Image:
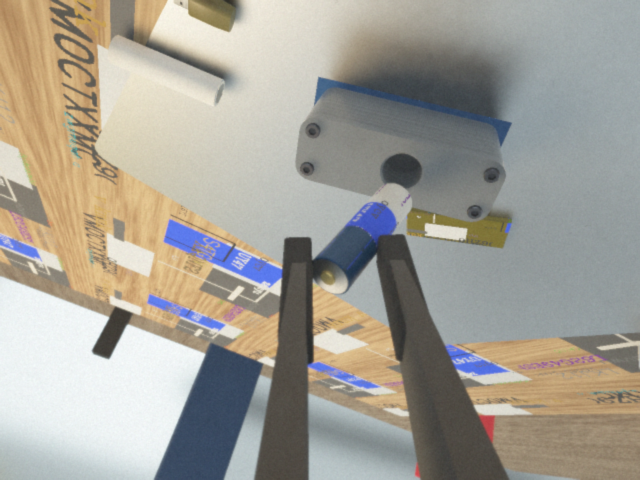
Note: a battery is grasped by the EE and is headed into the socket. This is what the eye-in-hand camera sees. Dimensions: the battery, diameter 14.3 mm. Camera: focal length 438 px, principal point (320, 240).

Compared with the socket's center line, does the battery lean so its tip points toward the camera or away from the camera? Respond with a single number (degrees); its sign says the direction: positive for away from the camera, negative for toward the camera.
-2
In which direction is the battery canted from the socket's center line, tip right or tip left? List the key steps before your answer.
Tip at (394, 199)
50 mm back along its center line: (328, 276)
If it were straight, that would be at (377, 287)
The difference has a component of 50.7 px left
At about 3.35 px/mm, that's 50.7 / 3.35 = 15.1 mm
Its tail end leans asin(15.1 / 50) = 18° that way, so its tip points right
Answer: right
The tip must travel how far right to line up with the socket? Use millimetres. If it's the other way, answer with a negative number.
+0.7
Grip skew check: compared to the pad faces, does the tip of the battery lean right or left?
right
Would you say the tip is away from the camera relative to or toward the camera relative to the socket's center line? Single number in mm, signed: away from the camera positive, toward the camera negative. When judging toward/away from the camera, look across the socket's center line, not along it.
+6.1
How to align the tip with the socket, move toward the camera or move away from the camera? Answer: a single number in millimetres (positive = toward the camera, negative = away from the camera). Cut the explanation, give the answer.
+6.1
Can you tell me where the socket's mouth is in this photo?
(401, 172)
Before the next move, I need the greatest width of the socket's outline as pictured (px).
40 px
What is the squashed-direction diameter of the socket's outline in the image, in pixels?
35 px
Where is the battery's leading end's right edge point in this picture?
(412, 205)
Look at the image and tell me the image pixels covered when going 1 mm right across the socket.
2.6
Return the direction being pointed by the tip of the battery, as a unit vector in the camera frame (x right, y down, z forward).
[0.52, -0.53, 0.67]
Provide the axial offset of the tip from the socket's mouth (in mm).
10.8 mm
